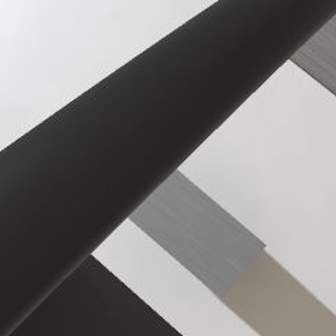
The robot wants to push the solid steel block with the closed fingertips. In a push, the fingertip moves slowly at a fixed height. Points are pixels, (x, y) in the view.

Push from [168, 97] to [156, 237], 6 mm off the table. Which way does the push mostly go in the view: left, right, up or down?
down

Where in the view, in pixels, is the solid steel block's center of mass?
[193, 227]

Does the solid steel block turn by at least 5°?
Yes.
